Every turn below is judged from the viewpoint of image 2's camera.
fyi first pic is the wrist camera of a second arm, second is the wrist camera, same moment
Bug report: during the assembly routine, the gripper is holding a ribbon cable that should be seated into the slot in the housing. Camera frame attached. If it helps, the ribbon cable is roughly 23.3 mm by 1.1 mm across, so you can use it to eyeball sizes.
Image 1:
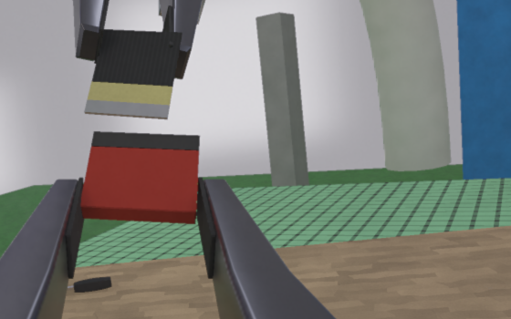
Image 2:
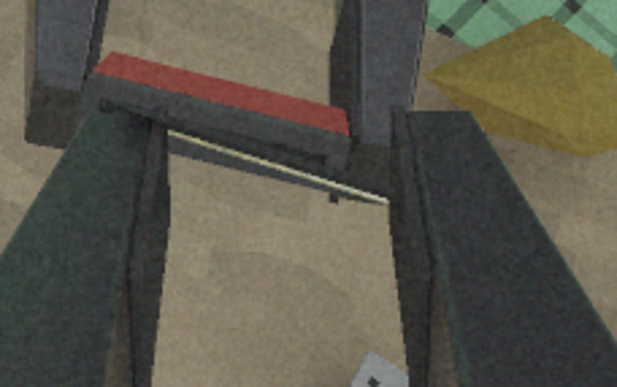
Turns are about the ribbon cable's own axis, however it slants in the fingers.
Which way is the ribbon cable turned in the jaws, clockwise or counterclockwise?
clockwise
